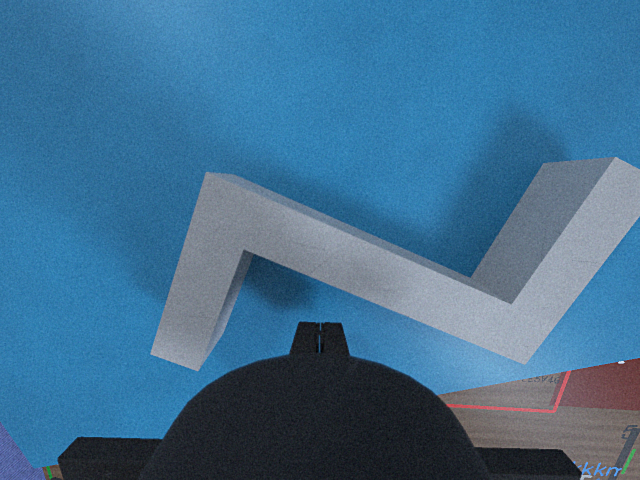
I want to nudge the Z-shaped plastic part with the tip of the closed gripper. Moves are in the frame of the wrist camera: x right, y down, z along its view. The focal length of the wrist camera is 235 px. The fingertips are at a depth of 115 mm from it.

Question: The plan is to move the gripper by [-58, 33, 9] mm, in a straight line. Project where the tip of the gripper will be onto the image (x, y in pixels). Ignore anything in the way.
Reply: [210, 391]

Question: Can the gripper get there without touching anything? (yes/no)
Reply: yes
